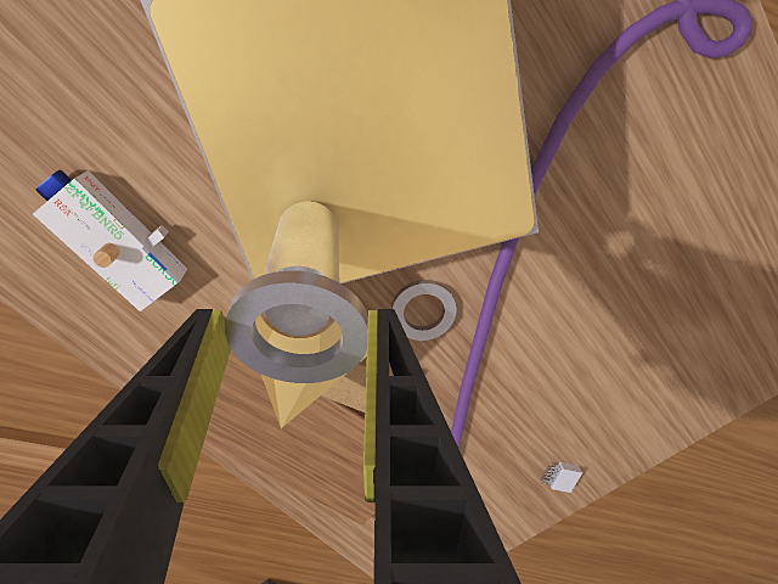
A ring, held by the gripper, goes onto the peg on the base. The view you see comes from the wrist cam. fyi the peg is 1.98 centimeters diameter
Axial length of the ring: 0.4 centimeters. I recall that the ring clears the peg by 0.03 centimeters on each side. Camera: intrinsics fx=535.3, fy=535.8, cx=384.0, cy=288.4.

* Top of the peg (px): [298, 307]
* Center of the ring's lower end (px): [299, 324]
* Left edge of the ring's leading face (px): [229, 314]
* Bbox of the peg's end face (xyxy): [264, 277, 331, 335]
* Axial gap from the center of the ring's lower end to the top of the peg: 6.2 mm
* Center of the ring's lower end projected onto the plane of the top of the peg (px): [301, 311]
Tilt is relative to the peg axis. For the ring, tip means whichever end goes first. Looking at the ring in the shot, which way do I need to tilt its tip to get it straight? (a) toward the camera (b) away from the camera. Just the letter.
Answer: b
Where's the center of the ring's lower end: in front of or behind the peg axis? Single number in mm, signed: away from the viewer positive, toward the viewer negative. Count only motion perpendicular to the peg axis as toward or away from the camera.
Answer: 0.9
